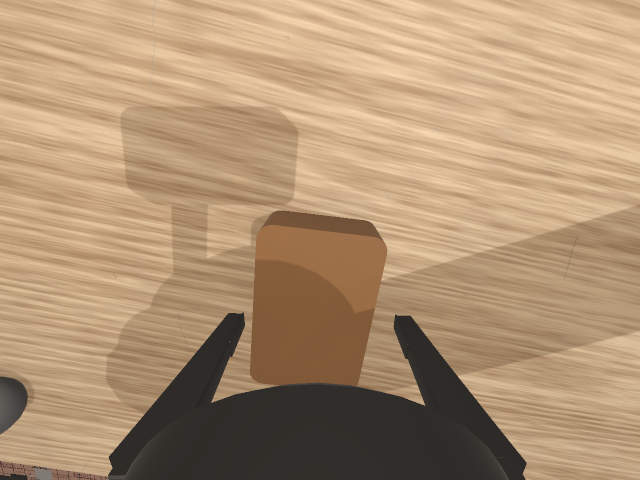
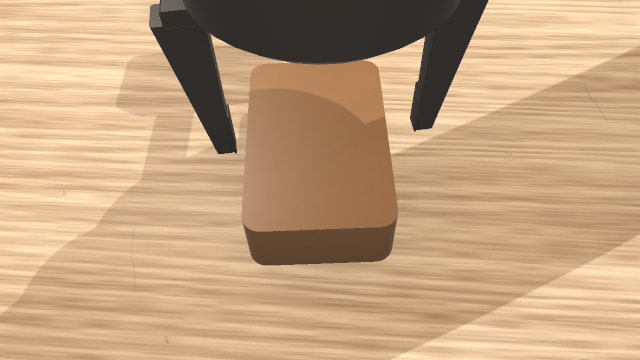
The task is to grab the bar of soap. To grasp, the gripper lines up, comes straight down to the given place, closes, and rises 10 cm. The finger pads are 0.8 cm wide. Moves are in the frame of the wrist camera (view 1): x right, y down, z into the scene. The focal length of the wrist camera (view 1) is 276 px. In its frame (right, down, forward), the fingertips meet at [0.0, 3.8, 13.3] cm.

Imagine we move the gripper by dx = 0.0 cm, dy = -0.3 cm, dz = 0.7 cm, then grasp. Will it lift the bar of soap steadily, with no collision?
Yes

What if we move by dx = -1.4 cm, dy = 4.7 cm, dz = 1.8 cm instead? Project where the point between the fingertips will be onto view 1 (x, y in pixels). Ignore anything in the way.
[292, 397]
